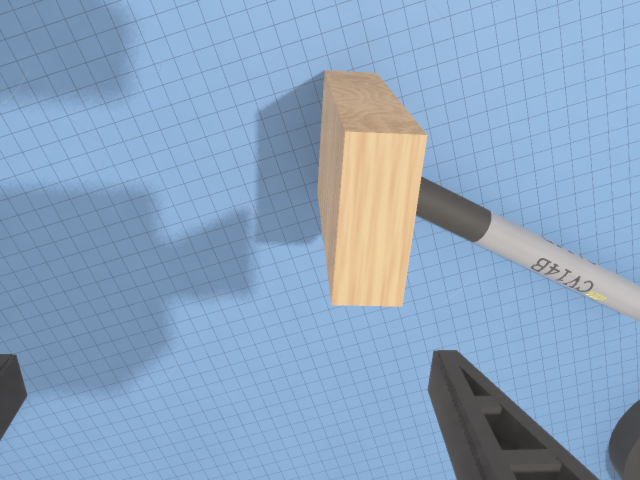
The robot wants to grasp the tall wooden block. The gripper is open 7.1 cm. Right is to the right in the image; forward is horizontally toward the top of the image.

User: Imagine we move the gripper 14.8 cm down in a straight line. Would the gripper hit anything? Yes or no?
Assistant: Yes
